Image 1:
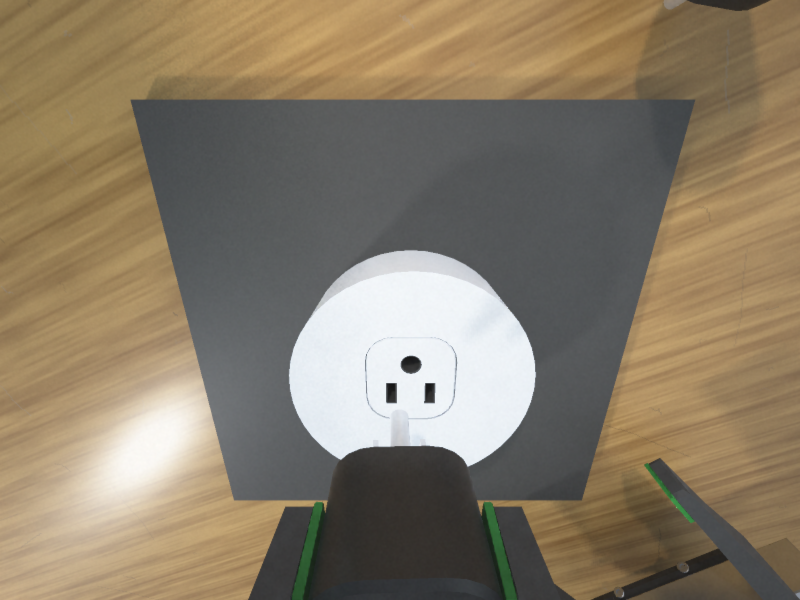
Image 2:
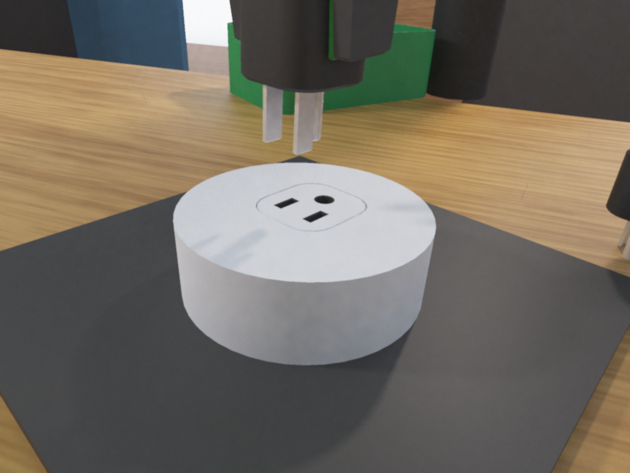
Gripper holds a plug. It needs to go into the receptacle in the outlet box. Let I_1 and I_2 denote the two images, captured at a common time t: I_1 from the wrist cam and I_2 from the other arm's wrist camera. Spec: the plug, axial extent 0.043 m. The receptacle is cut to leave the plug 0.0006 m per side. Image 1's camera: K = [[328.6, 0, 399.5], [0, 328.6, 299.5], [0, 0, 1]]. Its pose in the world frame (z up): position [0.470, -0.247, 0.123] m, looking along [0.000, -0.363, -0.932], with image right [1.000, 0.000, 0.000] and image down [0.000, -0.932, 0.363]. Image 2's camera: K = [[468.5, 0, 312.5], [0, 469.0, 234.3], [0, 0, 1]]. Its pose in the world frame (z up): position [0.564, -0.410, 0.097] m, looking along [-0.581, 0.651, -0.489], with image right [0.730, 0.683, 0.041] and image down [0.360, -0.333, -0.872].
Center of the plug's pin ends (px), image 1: [399, 432]
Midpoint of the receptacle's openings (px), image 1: [410, 380]
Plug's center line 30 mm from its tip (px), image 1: [402, 551]
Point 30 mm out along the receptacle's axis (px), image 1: [414, 454]
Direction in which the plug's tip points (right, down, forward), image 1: [-0.02, -0.36, 0.93]
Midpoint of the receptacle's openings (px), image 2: [312, 204]
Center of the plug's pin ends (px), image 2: [299, 142]
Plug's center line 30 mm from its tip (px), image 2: [304, 34]
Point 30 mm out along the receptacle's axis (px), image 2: [316, 110]
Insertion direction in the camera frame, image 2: [-0.04, 0.87, 0.49]
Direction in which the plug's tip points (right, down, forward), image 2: [-0.06, 0.86, 0.50]
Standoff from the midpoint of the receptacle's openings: 20 mm
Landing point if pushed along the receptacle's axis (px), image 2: [297, 203]
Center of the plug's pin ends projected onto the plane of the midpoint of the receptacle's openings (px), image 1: [399, 387]

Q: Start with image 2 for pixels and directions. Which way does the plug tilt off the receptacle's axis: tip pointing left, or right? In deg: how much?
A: Left, 1 degree

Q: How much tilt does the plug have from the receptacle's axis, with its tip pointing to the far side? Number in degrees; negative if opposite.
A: 1

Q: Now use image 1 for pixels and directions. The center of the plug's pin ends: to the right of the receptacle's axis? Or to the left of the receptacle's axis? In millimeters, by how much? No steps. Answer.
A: Left, 4 mm
